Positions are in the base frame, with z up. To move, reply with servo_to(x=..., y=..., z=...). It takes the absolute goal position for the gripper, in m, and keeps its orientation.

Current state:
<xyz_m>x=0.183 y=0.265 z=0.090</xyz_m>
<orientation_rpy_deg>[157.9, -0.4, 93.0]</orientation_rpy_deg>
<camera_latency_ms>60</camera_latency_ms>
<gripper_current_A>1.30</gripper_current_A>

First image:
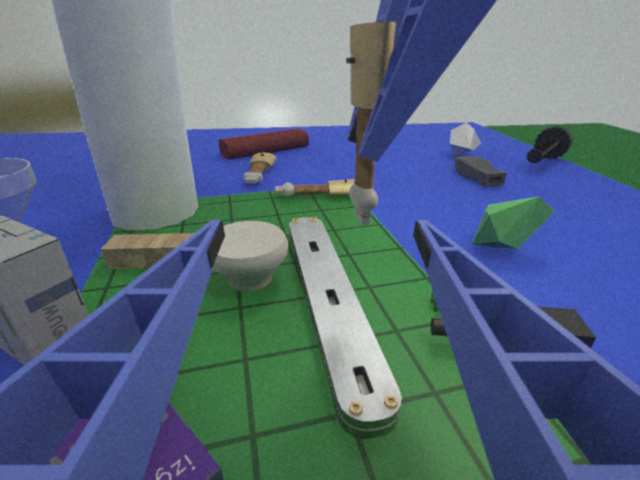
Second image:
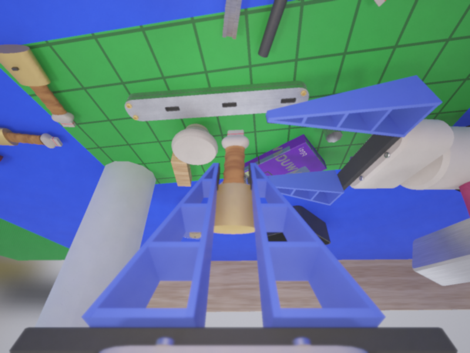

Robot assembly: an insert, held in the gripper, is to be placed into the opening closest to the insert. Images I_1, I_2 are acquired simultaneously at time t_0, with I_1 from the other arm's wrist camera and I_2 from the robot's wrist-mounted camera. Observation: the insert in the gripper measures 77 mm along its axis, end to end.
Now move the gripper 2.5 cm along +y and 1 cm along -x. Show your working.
Now at x=0.183 y=0.265 z=0.090
Move by x=-0.010 y=0.025 z=0.000
x: 0.183 - 0.010 = 0.173
y: 0.265 + 0.025 = 0.290
z: 0.090 + 0.000 = 0.090
Answer: servo_to(x=0.173, y=0.290, z=0.090)

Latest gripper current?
1.30 A

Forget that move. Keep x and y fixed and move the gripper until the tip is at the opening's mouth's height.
servo_to(x=0.183, y=0.265, z=0.042)
